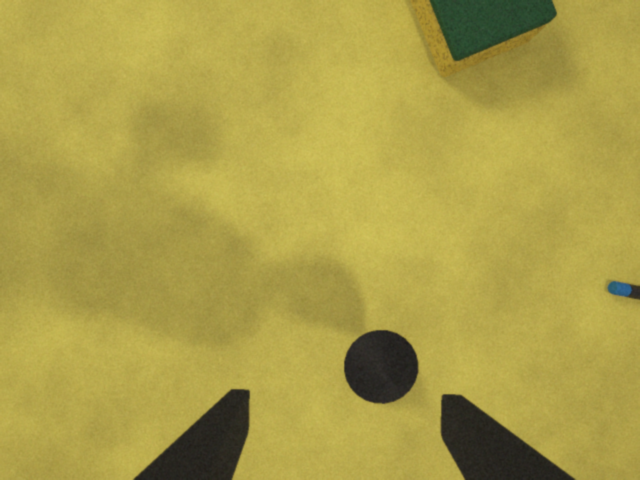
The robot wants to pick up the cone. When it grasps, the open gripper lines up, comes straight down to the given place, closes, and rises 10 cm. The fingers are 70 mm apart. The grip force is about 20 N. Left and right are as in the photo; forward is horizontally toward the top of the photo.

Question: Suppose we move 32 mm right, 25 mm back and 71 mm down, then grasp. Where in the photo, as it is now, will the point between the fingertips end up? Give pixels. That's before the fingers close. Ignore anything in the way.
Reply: (391, 387)

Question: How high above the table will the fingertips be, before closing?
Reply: 12 mm

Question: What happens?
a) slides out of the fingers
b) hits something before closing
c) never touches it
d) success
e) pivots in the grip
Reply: a
